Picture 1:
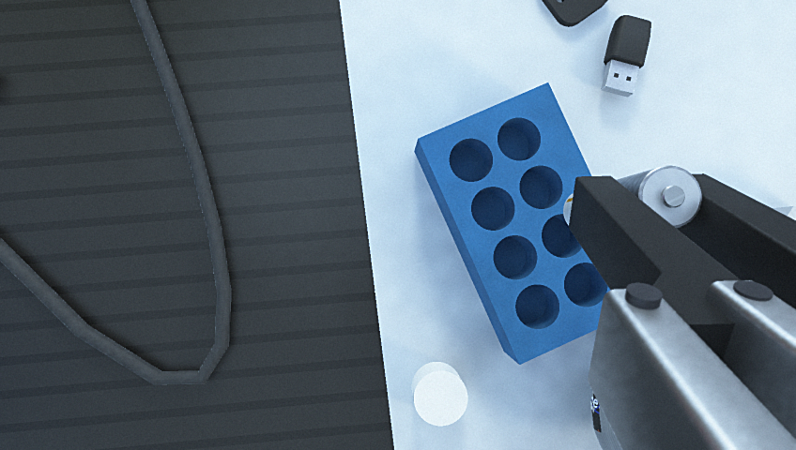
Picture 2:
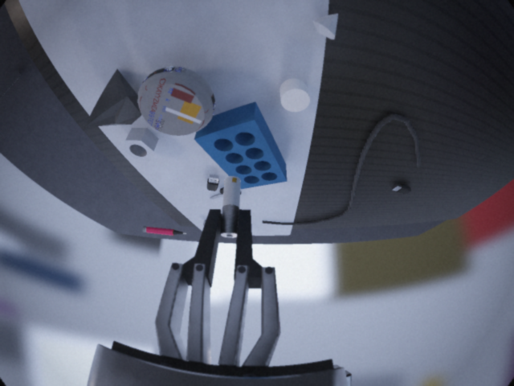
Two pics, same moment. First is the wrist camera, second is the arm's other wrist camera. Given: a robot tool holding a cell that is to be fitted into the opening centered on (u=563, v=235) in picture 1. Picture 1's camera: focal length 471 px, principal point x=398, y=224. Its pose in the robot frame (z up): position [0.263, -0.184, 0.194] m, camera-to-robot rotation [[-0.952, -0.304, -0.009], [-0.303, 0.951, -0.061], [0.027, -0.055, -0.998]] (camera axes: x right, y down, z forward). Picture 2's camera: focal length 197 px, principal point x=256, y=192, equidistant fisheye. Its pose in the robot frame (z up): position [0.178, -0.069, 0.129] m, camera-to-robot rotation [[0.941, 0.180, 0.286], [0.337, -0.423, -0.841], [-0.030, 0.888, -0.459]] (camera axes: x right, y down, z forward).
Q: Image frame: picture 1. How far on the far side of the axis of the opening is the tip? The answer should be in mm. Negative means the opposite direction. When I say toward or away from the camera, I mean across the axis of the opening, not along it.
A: 1.3
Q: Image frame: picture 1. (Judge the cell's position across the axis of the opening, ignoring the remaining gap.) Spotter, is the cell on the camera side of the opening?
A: No
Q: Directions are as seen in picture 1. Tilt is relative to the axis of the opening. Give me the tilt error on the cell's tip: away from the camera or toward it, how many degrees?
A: Away from the camera, 2°
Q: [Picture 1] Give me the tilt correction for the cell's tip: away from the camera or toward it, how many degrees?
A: Toward the camera, 2°
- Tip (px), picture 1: x=584, y=211
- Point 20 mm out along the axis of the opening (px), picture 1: x=586, y=233
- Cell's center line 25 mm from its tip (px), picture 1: x=619, y=205
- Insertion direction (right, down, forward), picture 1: [-0.03, 0.05, 1.00]
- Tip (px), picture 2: x=232, y=180
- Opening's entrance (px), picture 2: x=234, y=158
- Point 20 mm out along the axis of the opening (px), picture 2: x=232, y=177
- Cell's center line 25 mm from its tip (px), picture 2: x=231, y=205
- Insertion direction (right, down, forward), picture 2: [0.03, -0.89, 0.46]
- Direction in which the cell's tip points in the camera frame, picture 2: [-0.01, -0.88, 0.47]
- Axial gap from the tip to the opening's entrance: 18.0 mm
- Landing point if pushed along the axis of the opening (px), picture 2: x=234, y=163
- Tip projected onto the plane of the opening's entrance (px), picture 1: x=563, y=215
